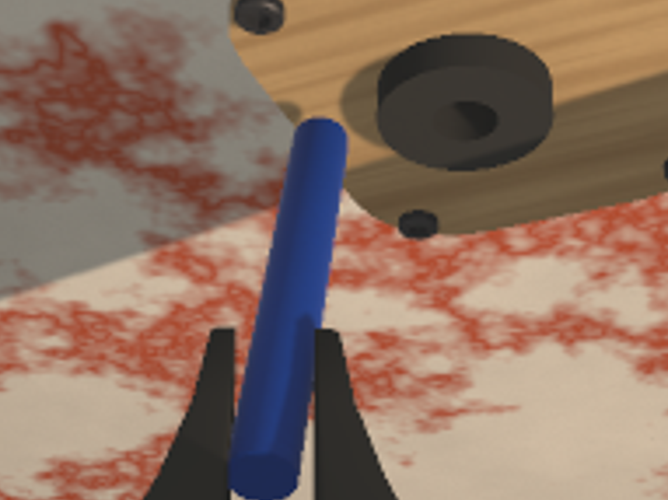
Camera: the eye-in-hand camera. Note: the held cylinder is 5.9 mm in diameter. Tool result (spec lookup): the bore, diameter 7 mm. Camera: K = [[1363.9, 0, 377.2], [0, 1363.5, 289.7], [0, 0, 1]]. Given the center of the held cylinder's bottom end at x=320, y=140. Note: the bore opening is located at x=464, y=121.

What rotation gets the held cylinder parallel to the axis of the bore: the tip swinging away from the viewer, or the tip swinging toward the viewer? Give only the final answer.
Toward
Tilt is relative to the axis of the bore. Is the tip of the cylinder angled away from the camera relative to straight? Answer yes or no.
yes
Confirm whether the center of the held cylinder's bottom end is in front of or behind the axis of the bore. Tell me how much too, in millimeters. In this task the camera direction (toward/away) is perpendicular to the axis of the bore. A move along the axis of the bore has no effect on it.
Behind, 2 mm
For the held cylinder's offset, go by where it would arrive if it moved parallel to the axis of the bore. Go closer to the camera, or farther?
Closer.
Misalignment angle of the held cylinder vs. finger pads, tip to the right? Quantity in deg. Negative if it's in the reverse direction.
6
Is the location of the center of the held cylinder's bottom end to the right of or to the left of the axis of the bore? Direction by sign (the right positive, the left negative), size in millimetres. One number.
-15
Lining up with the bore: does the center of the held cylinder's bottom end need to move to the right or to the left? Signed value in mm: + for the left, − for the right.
-15
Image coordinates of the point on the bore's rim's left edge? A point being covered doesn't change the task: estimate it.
x=431, y=121
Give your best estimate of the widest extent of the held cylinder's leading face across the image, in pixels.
56 px
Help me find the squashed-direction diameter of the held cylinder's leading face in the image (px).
47 px
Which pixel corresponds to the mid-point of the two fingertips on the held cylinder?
x=275, y=346
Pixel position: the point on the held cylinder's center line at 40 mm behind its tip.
x=274, y=405
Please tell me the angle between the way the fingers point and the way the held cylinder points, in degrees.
8°
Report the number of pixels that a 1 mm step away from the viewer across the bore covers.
5.7
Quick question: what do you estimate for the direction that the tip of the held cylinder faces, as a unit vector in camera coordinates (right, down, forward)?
[0.06, -0.63, 0.78]
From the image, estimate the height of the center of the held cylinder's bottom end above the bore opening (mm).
1 mm
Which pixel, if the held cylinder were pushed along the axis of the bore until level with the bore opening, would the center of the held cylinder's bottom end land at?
x=321, y=131
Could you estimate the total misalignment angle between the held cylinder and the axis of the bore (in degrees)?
22°
